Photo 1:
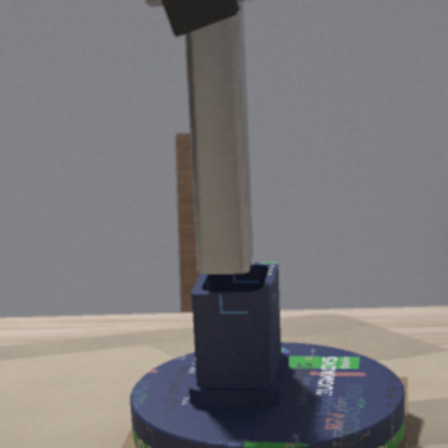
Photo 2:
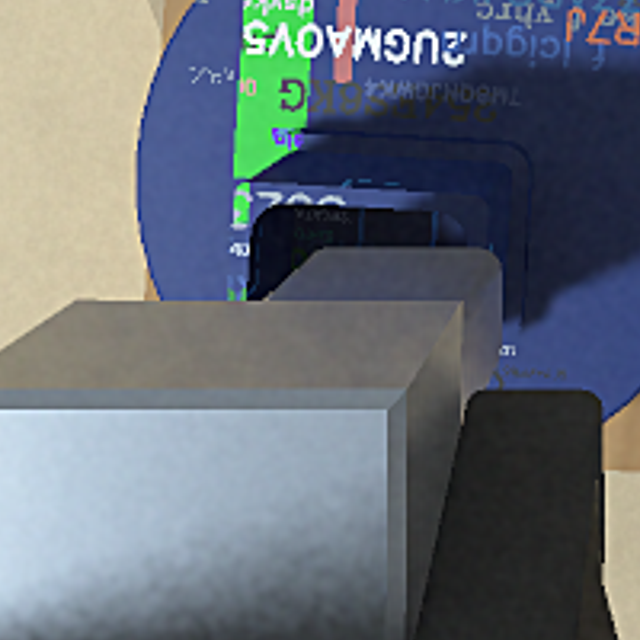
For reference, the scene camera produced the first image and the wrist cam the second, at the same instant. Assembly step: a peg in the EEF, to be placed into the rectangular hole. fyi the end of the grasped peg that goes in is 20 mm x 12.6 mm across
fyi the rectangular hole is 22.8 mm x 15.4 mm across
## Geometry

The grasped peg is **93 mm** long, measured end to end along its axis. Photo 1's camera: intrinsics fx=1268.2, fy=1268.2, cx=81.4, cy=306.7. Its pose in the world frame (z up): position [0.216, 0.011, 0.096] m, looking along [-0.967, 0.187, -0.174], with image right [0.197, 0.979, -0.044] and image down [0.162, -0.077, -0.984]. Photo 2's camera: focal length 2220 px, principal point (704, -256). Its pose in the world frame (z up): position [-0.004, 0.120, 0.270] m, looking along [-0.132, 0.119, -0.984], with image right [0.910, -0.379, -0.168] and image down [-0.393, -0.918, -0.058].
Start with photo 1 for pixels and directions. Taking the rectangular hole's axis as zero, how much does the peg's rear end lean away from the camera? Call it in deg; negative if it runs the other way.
0.0

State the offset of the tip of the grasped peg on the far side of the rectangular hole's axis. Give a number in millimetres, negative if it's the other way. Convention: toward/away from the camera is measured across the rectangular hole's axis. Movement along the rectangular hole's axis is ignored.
-5.6

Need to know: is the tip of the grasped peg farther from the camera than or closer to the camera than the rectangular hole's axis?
closer

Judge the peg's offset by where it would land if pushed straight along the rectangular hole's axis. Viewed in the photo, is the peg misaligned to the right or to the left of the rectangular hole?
Left

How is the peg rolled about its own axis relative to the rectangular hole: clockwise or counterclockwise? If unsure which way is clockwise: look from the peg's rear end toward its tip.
counterclockwise
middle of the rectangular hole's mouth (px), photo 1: (236, 277)
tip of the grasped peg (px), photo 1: (225, 261)
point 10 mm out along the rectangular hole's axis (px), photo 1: (234, 239)
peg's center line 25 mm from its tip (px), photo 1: (221, 163)
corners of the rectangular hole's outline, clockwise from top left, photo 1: (212, 264), (271, 264), (261, 291), (199, 291)
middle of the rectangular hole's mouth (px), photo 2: (356, 281)
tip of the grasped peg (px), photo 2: (403, 311)
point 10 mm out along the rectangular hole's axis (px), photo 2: (339, 300)
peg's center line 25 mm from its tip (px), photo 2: (361, 367)
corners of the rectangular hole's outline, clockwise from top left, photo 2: (252, 200), (469, 213), (460, 362), (242, 349)
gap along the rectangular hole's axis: 6.1 mm
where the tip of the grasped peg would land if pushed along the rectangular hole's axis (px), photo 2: (412, 299)
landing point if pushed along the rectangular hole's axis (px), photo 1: (227, 285)

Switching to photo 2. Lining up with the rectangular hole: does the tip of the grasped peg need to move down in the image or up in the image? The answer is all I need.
up

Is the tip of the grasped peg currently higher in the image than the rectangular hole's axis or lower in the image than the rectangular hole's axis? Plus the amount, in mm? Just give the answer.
1.8 mm lower
